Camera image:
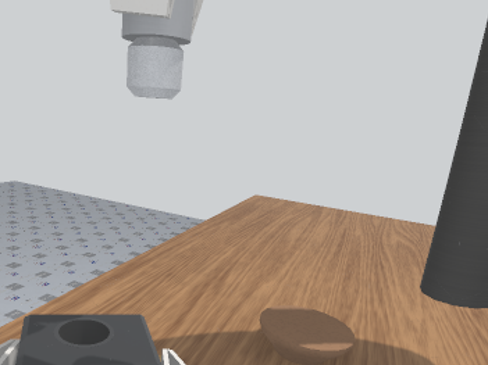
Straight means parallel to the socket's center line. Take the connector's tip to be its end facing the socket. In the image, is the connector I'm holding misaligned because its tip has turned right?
Yes
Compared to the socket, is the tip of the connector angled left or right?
Right.
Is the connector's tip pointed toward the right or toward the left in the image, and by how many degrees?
Toward the right, 2°
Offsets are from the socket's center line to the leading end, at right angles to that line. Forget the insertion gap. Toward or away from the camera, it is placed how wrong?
Too far away from the camera
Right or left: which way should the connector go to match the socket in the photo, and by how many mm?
Left, 16.2 mm
